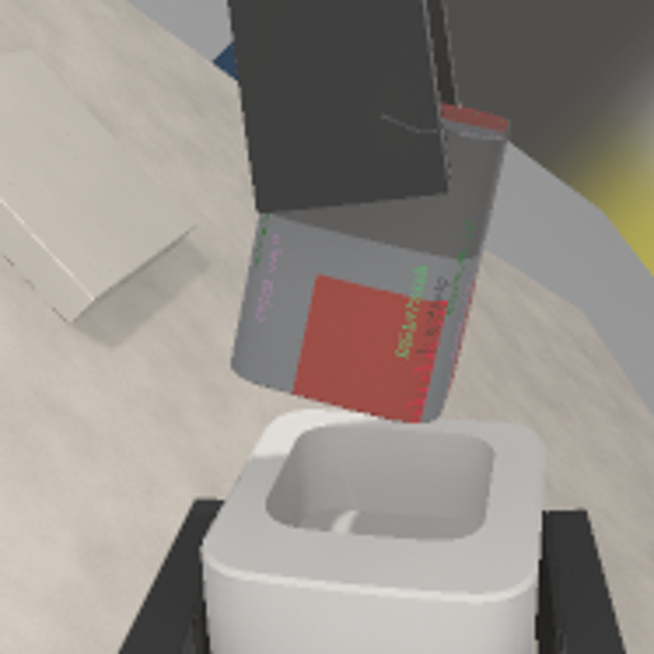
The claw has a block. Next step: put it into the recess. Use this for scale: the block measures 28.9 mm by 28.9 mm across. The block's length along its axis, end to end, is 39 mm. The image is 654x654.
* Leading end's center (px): (347, 370)
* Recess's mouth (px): (384, 478)
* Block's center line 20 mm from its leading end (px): (375, 239)
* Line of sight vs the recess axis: 58°
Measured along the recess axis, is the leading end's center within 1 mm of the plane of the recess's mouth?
No
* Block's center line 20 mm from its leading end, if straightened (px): (346, 240)
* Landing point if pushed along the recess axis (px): (349, 476)
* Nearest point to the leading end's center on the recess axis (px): (384, 373)
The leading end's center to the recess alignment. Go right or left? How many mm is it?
Right, 5.1 mm
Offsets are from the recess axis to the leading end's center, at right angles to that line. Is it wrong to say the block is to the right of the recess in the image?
Yes
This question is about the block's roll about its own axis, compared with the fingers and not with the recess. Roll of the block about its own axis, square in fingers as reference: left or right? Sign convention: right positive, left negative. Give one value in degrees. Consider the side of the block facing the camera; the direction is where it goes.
-2
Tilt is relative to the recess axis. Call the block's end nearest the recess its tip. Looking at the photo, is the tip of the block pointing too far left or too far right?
It's pointing too far left.
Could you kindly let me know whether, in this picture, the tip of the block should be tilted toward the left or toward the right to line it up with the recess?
The tip should be tilted toward the right.
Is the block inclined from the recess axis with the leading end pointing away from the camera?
No
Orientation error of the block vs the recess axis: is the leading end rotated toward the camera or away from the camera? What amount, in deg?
Toward, 6°
